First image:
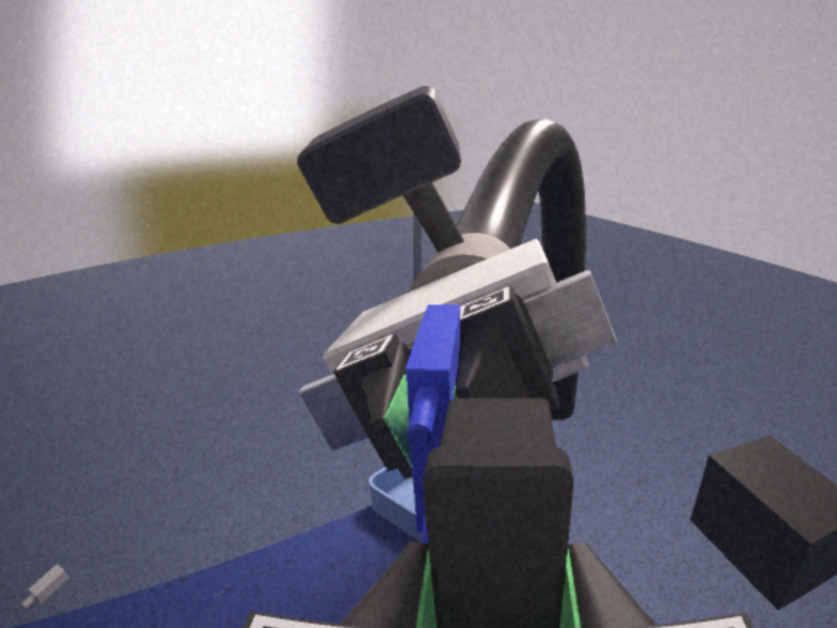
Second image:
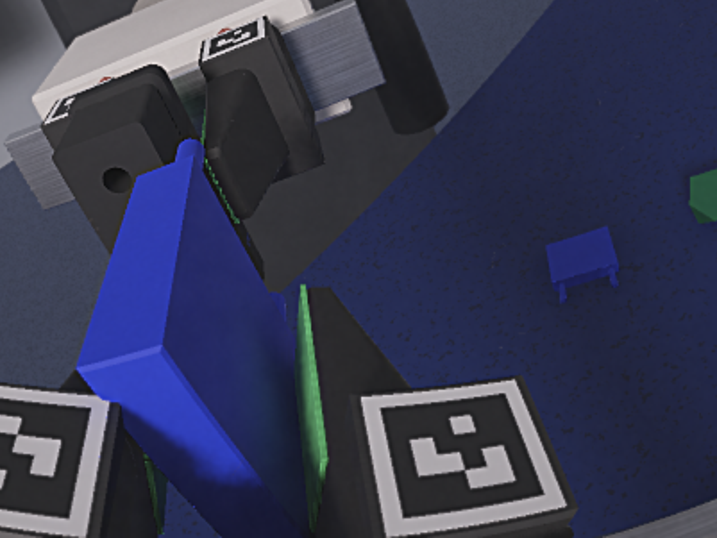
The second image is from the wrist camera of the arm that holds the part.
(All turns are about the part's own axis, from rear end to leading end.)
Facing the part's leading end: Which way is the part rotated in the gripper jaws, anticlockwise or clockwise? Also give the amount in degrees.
24.5° clockwise

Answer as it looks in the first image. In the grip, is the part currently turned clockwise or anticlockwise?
Clockwise
